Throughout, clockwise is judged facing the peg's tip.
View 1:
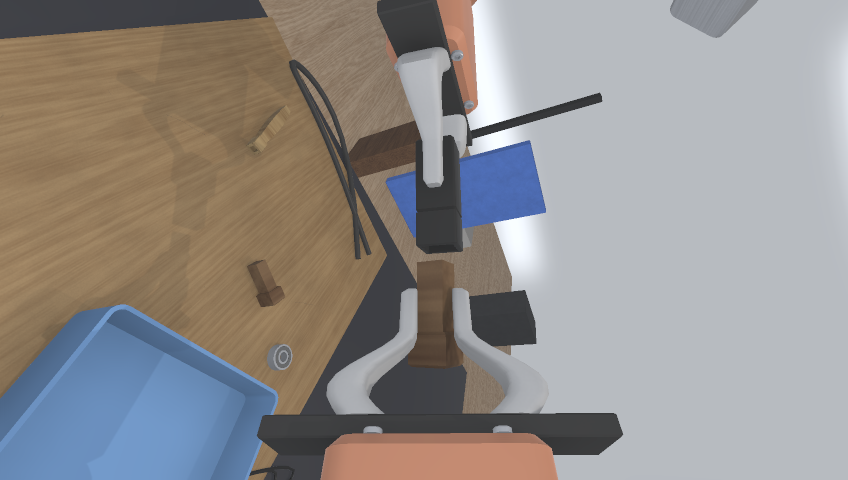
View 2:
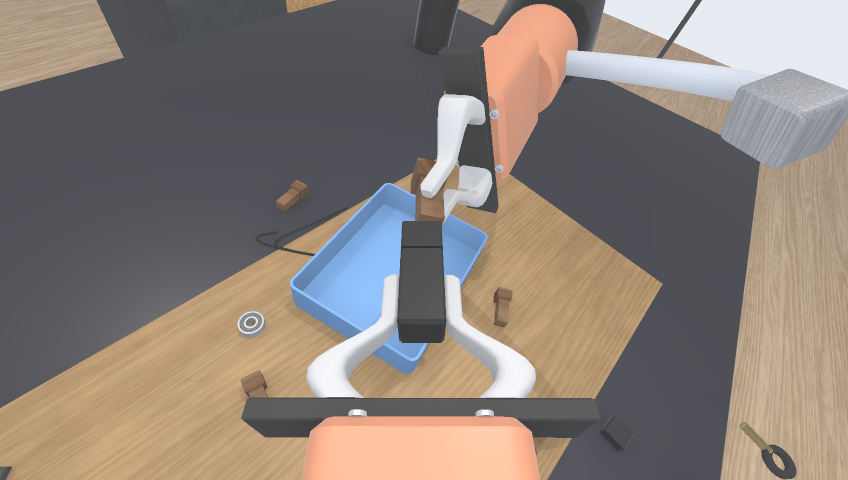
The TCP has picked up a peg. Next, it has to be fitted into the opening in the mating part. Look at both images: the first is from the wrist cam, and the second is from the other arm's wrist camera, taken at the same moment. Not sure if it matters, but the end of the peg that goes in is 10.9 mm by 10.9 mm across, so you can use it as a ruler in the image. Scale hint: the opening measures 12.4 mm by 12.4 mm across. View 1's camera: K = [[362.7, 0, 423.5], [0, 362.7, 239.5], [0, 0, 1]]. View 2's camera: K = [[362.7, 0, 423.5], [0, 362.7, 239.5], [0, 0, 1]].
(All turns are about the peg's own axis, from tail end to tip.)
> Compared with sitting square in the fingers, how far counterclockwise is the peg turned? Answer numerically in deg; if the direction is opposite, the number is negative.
-27
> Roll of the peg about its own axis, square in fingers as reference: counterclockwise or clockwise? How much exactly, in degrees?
Clockwise, 27°
